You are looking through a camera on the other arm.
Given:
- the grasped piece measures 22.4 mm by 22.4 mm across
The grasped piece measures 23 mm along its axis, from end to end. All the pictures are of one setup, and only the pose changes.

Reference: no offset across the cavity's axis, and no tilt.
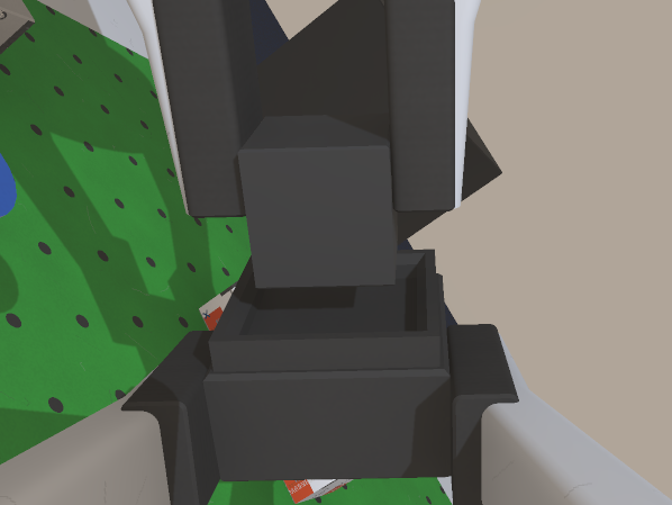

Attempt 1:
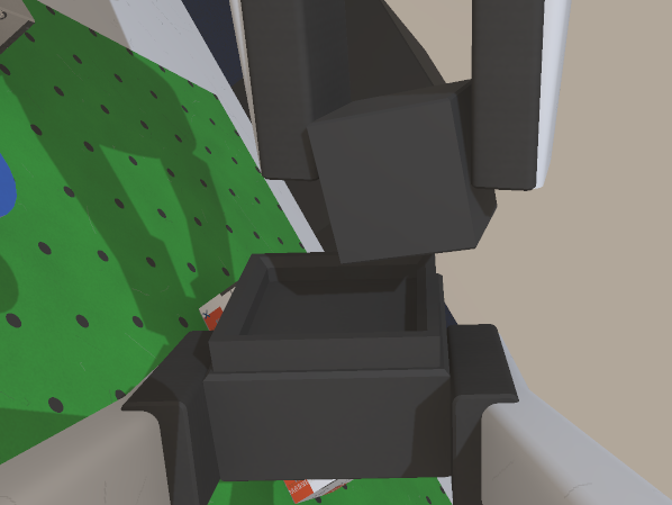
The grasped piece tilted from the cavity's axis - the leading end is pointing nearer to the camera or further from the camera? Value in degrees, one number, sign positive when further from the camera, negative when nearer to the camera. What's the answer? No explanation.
-6.1

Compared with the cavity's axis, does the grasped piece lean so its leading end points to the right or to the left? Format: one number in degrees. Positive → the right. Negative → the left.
9.7

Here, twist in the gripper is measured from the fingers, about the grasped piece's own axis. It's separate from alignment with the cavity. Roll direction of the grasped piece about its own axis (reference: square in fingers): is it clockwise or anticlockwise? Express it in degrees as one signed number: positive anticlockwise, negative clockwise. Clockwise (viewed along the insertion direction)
-0.3

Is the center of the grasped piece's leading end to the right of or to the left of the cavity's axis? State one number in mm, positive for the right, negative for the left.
16

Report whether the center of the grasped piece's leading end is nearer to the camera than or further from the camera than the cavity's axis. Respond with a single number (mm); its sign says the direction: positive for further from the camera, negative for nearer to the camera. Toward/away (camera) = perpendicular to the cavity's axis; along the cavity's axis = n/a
-2

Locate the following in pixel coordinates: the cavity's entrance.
(334, 290)

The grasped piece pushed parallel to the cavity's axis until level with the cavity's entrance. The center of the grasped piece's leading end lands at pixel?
(424, 289)

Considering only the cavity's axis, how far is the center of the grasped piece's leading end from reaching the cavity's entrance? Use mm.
10 mm

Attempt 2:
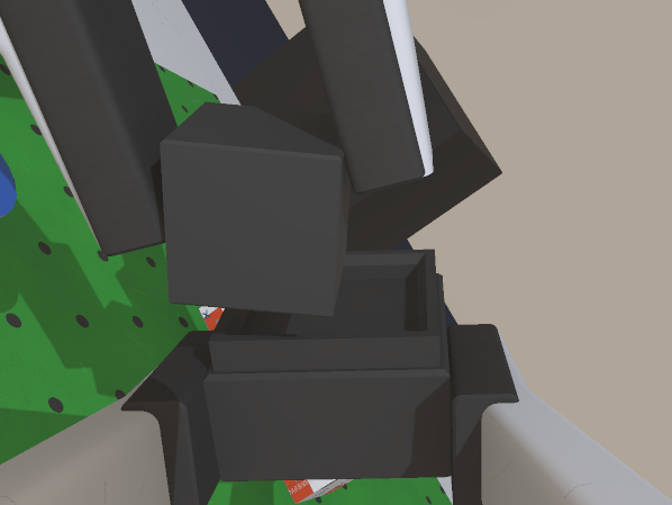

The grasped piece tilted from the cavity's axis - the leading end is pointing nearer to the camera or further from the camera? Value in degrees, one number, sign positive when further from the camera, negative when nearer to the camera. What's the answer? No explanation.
1.6

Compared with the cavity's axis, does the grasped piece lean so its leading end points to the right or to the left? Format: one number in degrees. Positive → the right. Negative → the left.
-7.0

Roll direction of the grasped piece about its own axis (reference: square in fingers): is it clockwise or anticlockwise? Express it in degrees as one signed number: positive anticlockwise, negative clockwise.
-0.6

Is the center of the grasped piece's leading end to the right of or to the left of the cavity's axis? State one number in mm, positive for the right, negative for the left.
-11

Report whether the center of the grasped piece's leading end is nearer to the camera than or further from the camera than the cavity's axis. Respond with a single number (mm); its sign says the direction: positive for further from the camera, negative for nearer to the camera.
-17

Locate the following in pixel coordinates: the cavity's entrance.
(334, 290)

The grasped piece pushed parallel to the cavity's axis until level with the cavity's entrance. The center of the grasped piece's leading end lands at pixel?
(273, 340)

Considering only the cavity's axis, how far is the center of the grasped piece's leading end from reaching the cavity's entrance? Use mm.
11 mm

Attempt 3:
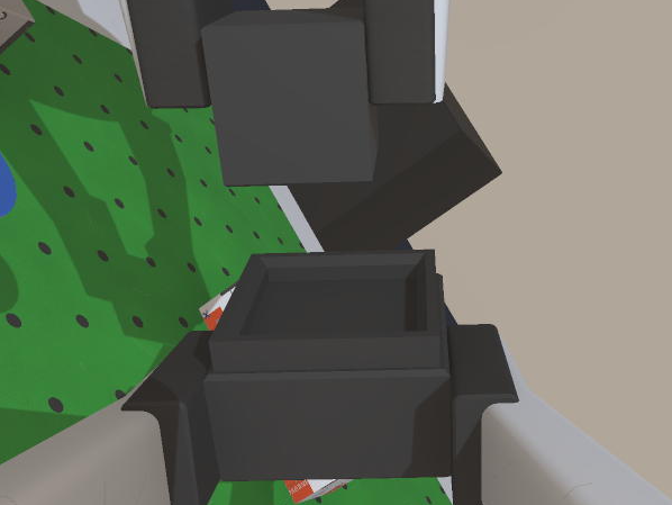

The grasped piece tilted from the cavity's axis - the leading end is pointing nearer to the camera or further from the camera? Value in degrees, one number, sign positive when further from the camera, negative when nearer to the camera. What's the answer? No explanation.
-0.3

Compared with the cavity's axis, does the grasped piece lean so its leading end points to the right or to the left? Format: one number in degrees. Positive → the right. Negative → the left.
0.1

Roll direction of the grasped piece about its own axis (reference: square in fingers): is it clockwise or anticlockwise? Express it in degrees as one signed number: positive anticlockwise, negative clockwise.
3.5

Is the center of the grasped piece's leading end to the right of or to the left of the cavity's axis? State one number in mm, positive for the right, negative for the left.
-3

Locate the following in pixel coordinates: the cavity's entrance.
(334, 290)

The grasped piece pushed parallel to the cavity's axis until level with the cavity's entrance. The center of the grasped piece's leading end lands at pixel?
(318, 290)

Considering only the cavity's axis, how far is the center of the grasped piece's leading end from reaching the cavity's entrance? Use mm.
23 mm

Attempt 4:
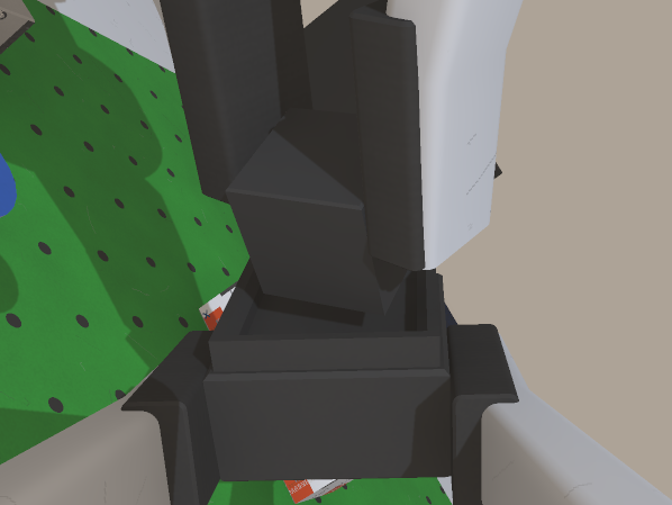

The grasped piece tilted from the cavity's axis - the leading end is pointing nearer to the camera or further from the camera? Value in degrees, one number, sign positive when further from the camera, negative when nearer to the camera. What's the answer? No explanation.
19.4

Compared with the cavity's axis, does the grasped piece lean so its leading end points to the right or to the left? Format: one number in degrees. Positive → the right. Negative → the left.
7.7

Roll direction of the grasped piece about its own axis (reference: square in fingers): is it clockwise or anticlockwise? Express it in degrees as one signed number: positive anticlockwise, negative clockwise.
14.9

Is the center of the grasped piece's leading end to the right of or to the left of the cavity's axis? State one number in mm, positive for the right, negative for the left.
3

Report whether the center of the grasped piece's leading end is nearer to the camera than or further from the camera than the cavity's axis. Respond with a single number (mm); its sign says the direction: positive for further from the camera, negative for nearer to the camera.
1

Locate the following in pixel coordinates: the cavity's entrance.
(334, 290)

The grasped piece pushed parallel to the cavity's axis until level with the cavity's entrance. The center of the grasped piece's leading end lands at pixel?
(350, 286)

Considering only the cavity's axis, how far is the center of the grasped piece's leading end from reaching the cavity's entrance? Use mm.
5 mm

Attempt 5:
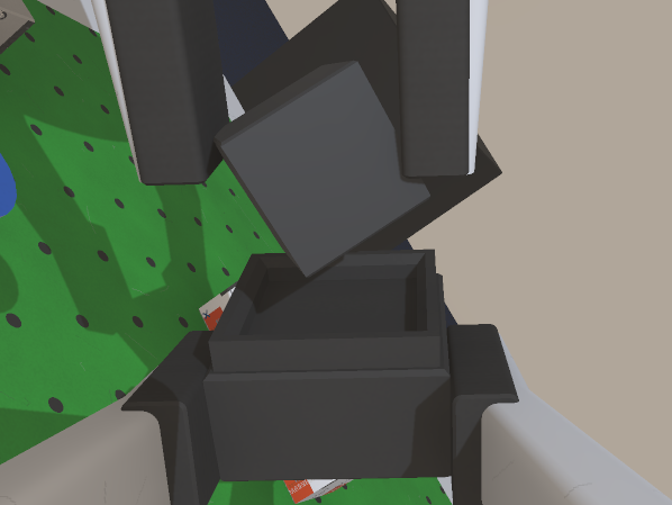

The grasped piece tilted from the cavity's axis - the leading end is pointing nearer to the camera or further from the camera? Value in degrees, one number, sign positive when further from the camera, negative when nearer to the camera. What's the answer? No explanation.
-3.9

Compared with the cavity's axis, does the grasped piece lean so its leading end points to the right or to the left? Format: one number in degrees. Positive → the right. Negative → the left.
26.5

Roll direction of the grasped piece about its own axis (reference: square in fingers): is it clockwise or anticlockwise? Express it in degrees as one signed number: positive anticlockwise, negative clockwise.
20.7

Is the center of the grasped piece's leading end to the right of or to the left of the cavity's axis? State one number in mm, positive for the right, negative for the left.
4

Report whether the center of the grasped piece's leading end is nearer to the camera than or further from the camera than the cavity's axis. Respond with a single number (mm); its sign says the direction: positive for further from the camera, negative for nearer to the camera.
-6

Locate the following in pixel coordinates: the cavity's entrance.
(334, 290)

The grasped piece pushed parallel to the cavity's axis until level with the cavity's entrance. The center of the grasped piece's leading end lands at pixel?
(357, 302)

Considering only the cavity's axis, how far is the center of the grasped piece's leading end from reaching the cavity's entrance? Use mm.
14 mm

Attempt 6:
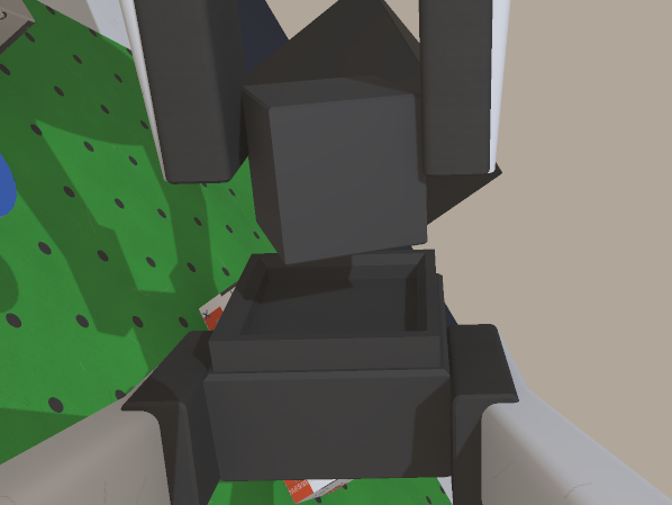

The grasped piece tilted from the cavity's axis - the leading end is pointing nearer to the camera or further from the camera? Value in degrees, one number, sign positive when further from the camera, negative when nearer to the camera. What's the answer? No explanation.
-1.9

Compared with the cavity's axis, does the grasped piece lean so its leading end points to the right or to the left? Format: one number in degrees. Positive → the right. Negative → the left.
-0.1

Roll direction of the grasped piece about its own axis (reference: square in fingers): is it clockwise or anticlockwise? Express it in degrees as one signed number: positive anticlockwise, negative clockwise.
21.4

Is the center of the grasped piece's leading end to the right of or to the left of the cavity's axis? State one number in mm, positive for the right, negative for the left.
1

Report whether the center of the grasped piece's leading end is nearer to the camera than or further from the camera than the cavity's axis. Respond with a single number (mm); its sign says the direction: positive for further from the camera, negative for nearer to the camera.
-6

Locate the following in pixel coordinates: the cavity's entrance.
(334, 290)

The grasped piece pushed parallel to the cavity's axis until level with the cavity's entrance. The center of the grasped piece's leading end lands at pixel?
(343, 303)

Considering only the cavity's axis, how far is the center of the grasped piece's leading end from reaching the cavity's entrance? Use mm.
13 mm

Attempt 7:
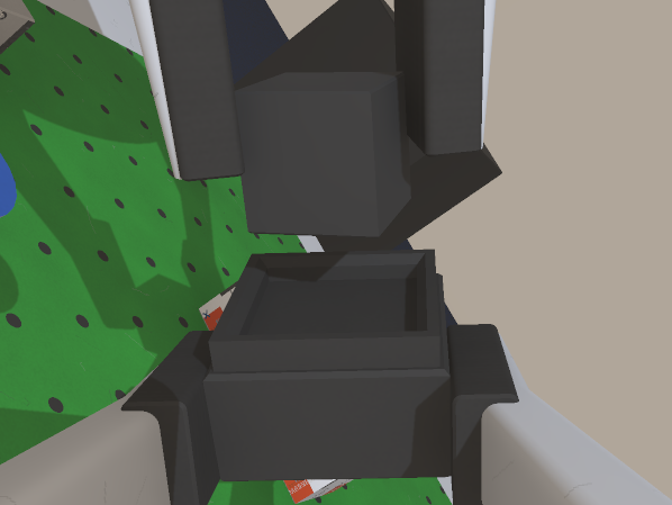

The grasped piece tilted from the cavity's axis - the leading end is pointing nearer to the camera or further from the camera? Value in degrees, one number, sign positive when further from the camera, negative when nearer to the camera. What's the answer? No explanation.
-2.6

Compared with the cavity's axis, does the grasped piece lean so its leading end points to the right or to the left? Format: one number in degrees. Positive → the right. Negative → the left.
0.2

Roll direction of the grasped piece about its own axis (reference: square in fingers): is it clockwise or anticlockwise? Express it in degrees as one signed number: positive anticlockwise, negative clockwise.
-27.5

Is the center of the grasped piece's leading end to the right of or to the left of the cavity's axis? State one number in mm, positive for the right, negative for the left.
1

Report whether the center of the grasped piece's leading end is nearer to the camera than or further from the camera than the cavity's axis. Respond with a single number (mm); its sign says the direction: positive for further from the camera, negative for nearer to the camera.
4

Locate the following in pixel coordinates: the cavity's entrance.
(334, 290)

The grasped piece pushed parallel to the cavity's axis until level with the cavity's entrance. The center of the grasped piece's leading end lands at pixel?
(339, 279)

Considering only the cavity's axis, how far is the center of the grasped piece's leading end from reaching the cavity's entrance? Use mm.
12 mm
